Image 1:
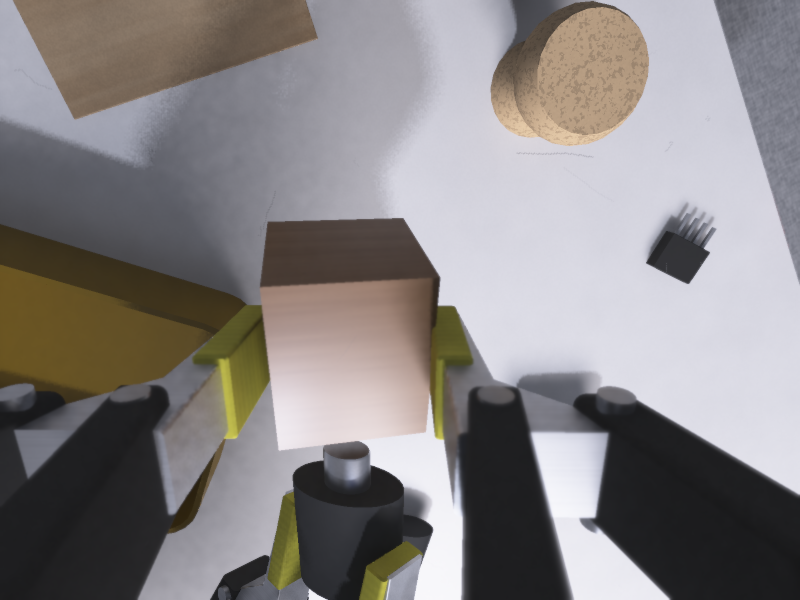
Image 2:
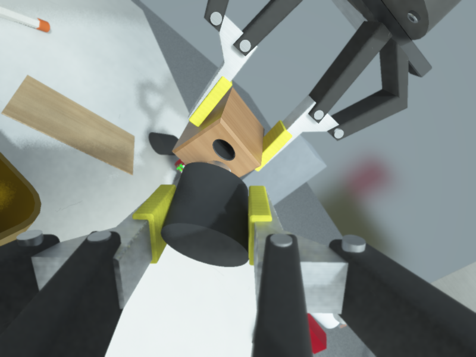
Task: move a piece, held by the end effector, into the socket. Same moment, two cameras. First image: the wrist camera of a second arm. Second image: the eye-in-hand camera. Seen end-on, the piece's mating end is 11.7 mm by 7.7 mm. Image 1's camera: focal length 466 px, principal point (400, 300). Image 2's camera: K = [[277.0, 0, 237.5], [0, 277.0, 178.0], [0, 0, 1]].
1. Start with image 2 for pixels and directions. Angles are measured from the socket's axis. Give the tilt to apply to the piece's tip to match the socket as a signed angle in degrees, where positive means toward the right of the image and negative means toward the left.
+4°
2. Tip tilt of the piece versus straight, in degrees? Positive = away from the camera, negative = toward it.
+6°
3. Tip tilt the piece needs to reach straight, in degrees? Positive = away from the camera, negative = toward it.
-6°
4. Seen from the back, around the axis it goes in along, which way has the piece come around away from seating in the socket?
Counterclockwise
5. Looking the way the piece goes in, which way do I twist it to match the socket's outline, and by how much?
Clockwise, 24°
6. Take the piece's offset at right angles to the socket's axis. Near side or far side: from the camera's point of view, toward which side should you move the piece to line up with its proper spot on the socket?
Near side
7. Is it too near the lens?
No
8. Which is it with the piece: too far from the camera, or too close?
Too far from the camera, 2 mm.
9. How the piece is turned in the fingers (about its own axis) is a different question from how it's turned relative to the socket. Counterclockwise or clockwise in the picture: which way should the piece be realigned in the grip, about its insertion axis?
counterclockwise
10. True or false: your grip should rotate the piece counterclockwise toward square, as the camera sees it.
True
